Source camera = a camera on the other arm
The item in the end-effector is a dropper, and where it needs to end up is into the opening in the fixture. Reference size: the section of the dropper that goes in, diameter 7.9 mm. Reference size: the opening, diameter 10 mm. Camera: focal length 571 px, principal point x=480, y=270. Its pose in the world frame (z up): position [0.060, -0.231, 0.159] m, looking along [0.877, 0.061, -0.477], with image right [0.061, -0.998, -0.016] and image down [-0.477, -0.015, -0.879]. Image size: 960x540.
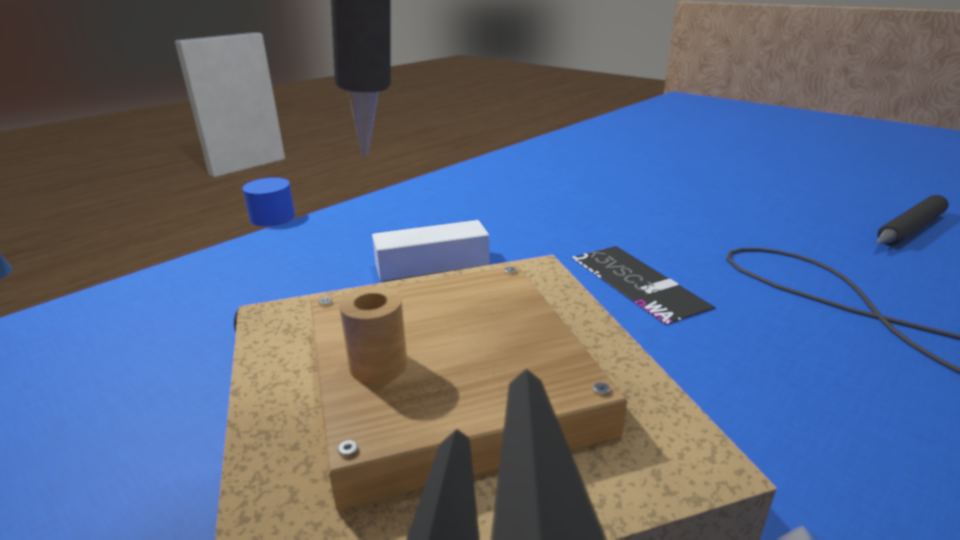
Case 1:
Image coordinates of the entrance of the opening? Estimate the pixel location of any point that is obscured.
x=370, y=301
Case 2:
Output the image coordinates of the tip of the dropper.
x=364, y=154
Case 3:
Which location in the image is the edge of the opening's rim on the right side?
x=387, y=299
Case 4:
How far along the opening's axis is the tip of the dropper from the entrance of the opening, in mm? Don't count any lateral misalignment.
42.8 mm
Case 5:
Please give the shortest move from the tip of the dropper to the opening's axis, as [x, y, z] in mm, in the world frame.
[-5.3, 1.8, 0.0]
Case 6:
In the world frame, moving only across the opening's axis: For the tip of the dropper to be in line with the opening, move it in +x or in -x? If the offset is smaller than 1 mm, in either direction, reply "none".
-x
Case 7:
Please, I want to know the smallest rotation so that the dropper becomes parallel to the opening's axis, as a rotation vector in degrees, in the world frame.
[-5, 0, 0]
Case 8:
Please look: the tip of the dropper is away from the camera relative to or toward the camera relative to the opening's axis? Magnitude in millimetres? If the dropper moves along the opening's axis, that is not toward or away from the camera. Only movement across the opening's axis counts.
4.6 mm away
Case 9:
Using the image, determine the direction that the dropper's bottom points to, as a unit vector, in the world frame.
[0.00, 0.09, -1.00]
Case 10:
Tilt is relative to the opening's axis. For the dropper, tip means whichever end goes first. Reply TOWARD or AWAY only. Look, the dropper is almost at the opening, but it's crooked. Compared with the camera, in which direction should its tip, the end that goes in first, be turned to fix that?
TOWARD
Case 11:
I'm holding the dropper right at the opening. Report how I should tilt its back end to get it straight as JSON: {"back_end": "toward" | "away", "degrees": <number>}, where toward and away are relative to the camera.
{"back_end": "away", "degrees": 2}
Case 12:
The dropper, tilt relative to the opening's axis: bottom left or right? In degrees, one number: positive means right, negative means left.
-5
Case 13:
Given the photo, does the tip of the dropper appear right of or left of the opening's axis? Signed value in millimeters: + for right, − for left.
3.2
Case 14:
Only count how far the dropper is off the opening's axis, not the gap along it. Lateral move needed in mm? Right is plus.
-3.2 mm
